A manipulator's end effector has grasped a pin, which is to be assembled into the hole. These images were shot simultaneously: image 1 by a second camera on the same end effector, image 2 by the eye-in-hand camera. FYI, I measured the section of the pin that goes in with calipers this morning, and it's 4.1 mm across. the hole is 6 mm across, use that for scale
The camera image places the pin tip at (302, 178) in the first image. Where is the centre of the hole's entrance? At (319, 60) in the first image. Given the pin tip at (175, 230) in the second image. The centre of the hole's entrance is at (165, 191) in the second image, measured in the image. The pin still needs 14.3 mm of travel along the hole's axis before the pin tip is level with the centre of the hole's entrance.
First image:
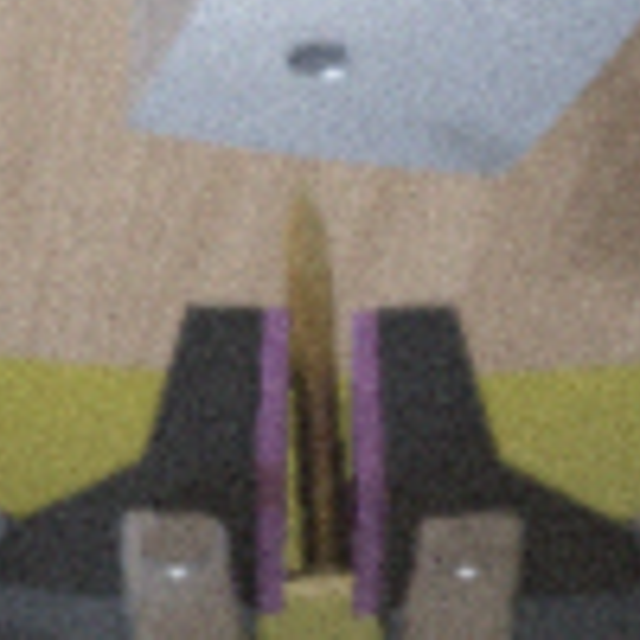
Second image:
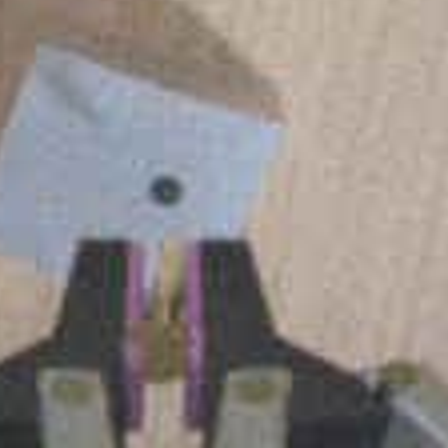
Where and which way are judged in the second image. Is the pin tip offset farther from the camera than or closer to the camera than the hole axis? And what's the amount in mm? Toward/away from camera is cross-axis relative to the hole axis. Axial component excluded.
0.3 mm farther
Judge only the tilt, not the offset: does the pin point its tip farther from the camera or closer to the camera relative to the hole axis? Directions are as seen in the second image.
farther
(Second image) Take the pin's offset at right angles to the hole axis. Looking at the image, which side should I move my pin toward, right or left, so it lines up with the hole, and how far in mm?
Left, 2.5 mm
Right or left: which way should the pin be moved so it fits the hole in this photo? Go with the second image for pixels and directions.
left
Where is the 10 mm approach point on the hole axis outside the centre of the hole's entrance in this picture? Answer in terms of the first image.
(325, 142)
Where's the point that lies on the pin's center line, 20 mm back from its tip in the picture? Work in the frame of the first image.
(313, 371)
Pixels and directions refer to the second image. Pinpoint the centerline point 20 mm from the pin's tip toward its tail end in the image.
(167, 284)
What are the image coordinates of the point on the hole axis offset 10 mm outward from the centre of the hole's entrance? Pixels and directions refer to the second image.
(161, 216)
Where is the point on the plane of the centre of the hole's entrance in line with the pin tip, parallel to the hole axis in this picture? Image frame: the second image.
(179, 195)
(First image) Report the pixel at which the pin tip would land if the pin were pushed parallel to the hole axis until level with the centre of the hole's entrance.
(294, 58)
